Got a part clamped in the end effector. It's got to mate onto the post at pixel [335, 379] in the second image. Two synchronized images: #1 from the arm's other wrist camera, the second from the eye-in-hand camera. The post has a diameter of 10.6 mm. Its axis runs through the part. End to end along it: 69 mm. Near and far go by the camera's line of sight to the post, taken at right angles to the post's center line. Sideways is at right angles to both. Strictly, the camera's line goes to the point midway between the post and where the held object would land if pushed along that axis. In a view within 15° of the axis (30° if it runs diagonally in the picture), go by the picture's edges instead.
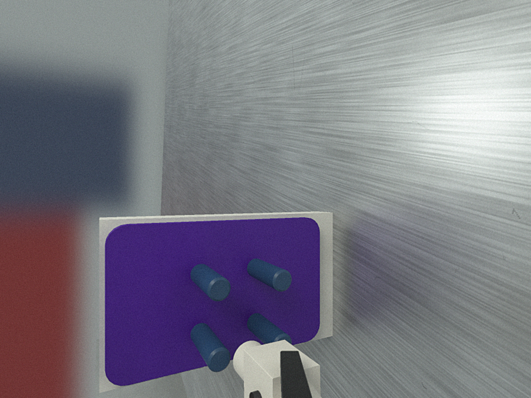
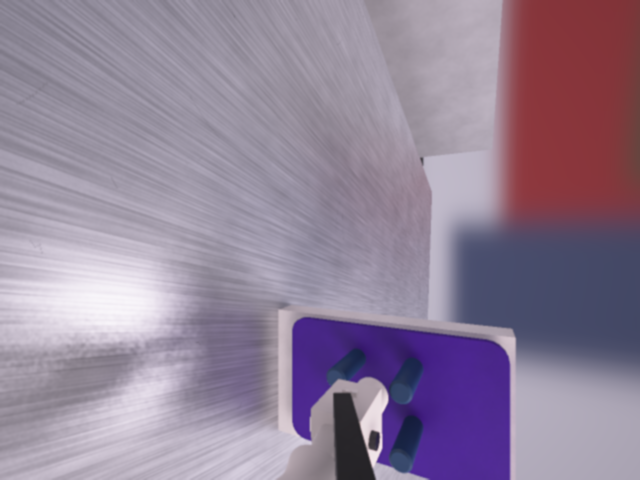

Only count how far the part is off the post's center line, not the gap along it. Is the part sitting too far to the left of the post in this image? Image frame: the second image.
No
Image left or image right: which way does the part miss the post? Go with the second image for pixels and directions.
Image right
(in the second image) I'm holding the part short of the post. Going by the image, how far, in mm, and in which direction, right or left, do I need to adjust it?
16.3 mm, left
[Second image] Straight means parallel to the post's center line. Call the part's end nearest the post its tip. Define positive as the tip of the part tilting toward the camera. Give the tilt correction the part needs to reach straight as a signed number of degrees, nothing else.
-1.6
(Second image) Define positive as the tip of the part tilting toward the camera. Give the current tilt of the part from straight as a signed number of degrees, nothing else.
1.6
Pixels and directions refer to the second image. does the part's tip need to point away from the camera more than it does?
yes
